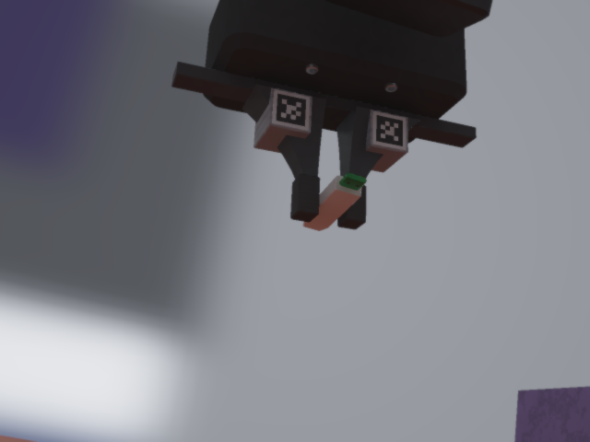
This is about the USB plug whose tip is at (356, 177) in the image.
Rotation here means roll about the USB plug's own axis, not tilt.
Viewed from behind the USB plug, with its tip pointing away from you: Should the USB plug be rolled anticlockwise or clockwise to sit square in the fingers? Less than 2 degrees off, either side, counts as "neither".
Clockwise
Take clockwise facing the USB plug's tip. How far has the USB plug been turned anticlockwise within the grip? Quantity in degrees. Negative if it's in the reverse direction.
-7
